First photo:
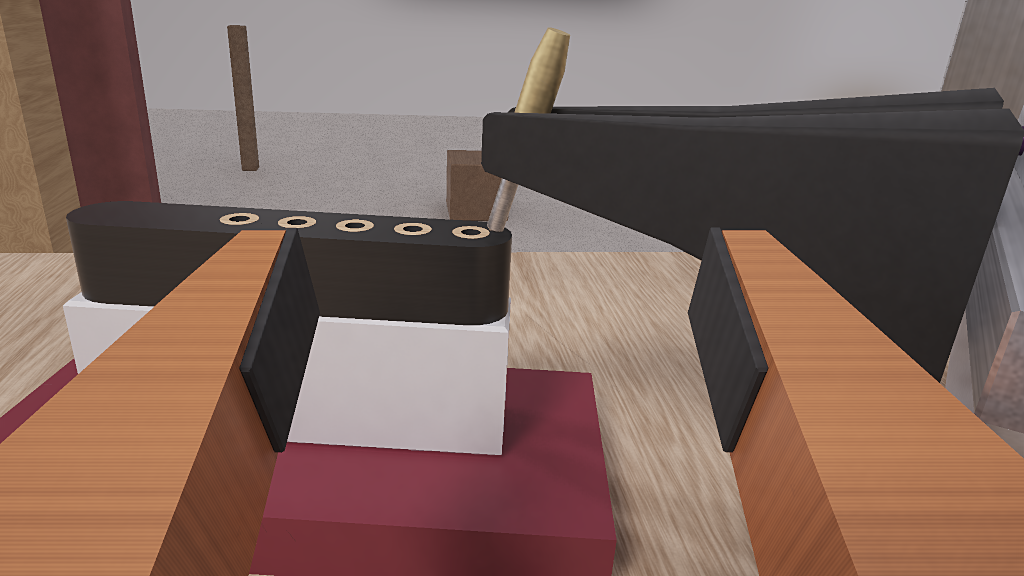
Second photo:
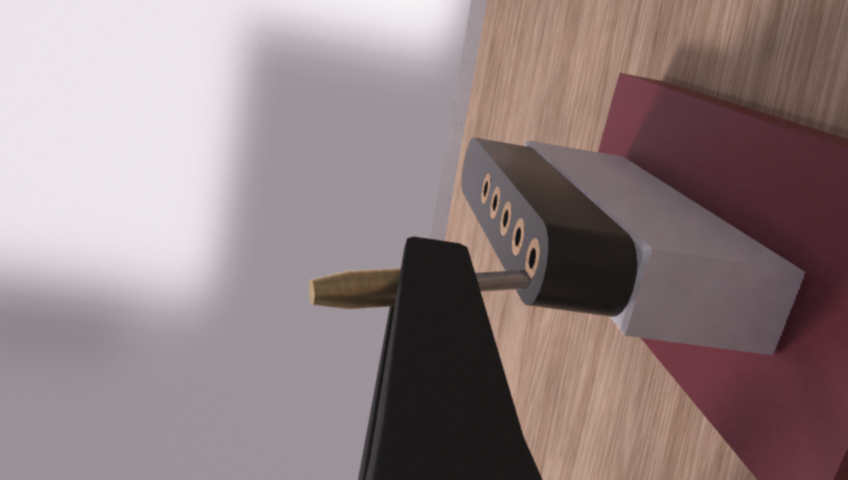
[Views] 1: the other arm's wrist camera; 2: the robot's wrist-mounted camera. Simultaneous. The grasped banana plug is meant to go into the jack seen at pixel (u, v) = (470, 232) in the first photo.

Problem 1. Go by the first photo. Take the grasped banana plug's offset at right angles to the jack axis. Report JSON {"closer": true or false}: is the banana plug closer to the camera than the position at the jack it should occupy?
{"closer": true}

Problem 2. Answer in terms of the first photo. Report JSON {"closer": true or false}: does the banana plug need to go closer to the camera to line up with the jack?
{"closer": false}

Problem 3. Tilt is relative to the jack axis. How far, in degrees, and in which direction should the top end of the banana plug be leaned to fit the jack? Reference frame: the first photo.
14.1° to the left

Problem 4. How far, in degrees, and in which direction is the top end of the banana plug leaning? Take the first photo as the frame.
14.1° to the right

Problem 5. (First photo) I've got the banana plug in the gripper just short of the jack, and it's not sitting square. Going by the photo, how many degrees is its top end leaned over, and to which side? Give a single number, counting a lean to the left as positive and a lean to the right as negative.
-14.1°

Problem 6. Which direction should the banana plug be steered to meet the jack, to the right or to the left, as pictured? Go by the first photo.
It should be steered to the left.

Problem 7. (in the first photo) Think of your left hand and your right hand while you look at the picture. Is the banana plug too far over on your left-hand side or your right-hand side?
It's too far over on the right-hand side.

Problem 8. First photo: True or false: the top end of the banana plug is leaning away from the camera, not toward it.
False
